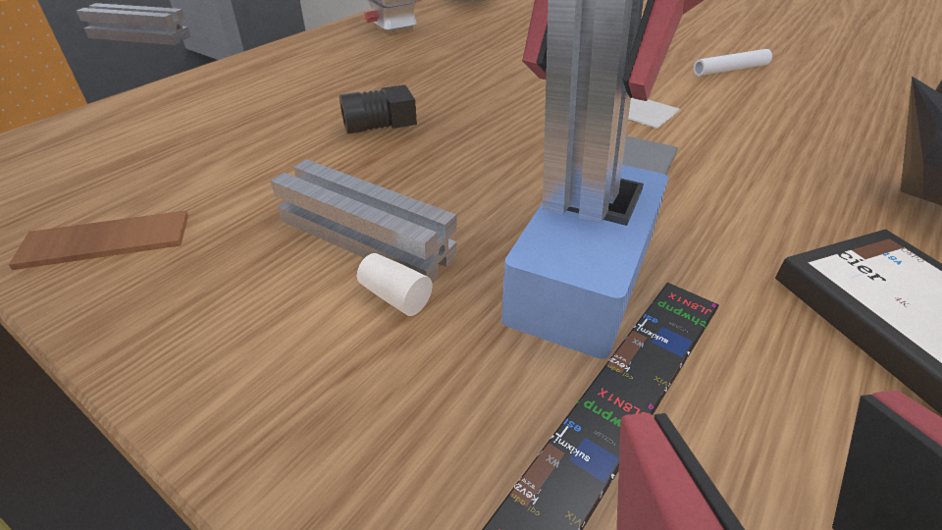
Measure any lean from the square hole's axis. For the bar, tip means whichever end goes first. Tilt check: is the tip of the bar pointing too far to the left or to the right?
right

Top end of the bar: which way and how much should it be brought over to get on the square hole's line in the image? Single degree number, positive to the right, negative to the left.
4°

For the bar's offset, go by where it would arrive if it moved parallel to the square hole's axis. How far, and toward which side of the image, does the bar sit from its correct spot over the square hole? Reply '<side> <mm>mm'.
left 6.3mm

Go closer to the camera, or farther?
Farther.

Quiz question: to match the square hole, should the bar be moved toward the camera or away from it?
Away from it
